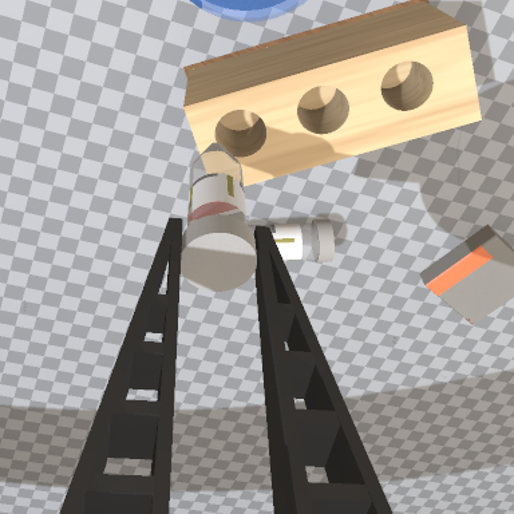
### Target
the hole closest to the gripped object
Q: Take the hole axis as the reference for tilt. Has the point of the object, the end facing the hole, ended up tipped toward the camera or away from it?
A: Toward the camera
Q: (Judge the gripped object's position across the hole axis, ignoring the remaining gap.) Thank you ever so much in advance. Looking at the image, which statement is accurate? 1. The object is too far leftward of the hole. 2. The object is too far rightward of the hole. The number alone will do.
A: 1
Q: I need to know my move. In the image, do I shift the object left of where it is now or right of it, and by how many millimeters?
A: Right of it, 9 mm
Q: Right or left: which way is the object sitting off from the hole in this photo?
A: left
